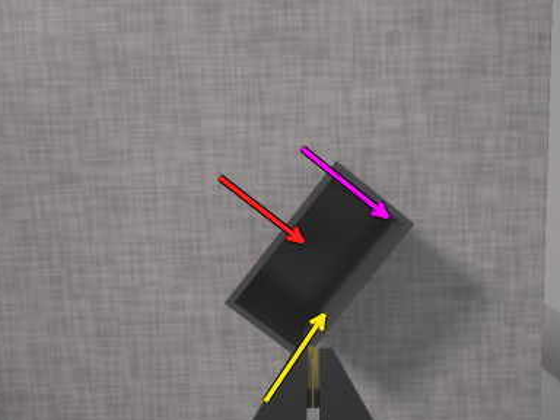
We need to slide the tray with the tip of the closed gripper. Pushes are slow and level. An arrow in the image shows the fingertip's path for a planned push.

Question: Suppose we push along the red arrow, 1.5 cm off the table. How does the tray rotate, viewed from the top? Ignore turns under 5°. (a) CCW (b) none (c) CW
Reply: b
